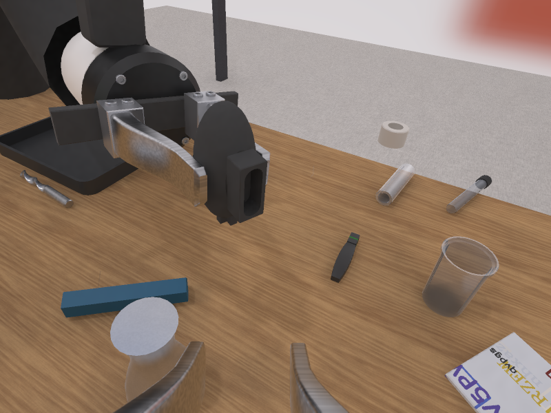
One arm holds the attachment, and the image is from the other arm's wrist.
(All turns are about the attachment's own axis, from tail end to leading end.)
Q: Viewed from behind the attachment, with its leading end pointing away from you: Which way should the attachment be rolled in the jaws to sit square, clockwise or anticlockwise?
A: Anticlockwise
